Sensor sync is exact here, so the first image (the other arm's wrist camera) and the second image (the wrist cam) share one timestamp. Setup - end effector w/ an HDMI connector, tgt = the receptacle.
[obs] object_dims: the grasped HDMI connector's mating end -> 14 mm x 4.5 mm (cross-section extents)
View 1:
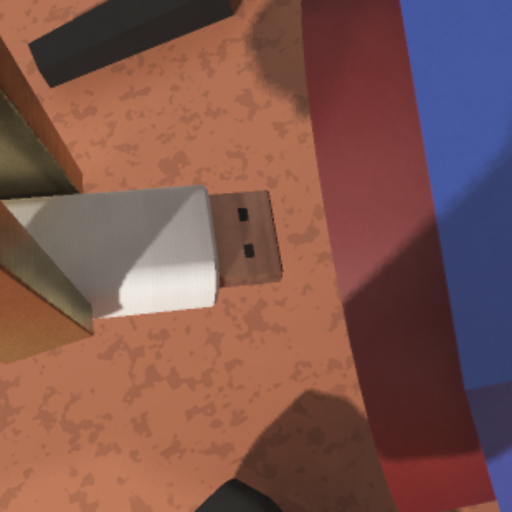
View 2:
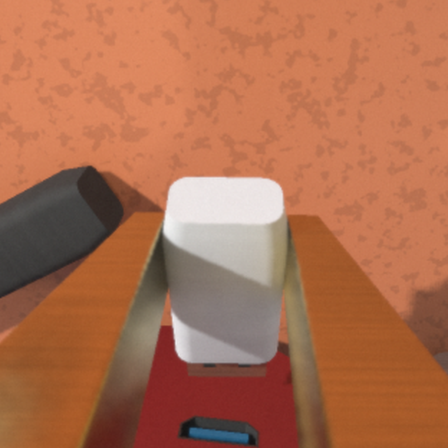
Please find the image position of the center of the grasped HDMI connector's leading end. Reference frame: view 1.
[274, 238]
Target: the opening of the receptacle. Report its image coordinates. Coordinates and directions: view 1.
[364, 212]
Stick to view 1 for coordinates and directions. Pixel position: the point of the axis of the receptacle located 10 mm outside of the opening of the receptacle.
[295, 225]
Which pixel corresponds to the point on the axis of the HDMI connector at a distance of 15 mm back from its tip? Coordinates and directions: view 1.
[168, 248]
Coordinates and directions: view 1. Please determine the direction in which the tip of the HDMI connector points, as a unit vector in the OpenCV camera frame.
[0.95, -0.05, 0.31]
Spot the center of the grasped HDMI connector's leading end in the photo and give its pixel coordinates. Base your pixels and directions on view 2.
[227, 365]
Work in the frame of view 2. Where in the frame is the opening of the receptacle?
[219, 430]
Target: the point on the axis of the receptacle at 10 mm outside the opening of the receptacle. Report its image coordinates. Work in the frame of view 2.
[224, 391]
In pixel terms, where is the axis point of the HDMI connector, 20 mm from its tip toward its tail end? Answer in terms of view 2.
[226, 303]
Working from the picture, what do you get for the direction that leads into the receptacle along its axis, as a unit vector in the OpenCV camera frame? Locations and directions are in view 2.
[-0.11, 0.89, 0.44]
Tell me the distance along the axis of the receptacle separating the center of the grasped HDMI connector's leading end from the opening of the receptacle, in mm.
13.6
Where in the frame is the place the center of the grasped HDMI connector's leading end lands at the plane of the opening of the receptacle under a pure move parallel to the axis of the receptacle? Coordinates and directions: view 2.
[221, 419]
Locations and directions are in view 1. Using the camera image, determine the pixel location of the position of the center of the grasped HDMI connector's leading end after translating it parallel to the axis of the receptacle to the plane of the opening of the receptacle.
[367, 220]
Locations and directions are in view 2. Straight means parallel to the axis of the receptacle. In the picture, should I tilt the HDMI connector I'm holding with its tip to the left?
Yes
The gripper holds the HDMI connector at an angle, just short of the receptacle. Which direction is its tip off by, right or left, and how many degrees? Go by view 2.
Right, 4 degrees
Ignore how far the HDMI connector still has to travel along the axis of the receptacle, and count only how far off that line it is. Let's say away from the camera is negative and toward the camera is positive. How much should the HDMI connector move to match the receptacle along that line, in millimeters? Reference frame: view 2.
+2.7 mm
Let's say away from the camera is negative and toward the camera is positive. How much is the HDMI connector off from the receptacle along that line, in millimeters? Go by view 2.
-2.7 mm
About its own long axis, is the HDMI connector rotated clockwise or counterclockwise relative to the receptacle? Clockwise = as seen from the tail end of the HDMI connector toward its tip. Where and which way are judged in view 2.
Counterclockwise
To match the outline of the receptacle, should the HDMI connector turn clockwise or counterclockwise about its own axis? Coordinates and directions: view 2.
Clockwise
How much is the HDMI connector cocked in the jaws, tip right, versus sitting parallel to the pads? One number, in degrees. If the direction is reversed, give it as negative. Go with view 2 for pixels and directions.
0
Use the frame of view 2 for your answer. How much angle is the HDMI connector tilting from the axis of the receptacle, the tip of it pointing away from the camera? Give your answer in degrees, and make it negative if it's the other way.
19
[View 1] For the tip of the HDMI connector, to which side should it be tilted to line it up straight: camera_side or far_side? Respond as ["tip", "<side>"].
["tip", "camera_side"]
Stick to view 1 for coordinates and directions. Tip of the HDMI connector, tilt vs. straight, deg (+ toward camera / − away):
-18°
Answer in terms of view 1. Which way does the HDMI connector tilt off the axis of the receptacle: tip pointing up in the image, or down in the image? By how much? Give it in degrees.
6 degrees down
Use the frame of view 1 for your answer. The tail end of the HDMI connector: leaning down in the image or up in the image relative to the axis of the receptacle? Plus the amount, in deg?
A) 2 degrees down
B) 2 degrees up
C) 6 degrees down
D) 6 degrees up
D
